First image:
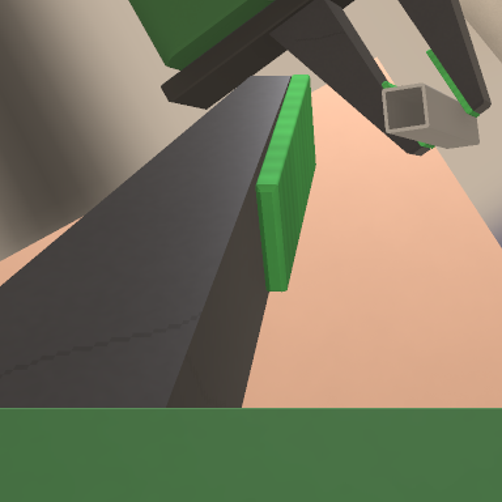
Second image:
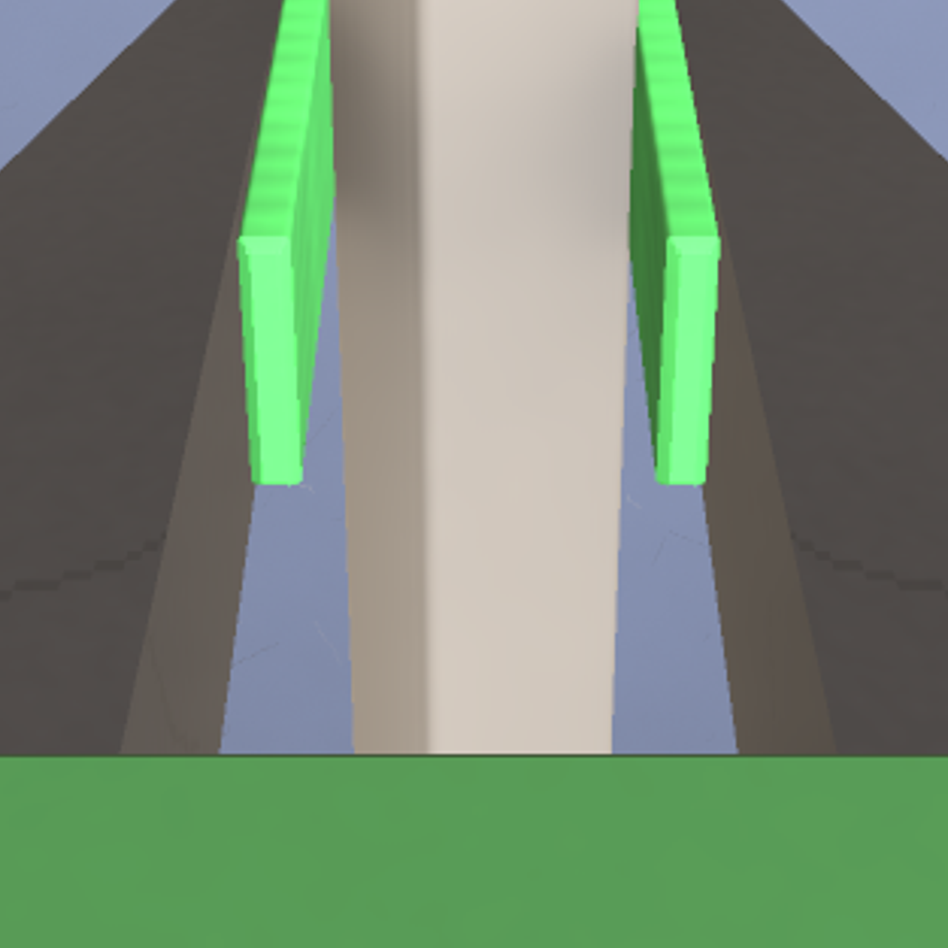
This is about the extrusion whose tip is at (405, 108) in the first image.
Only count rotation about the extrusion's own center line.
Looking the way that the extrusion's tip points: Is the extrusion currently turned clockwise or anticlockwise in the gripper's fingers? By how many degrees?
Anticlockwise, 27°
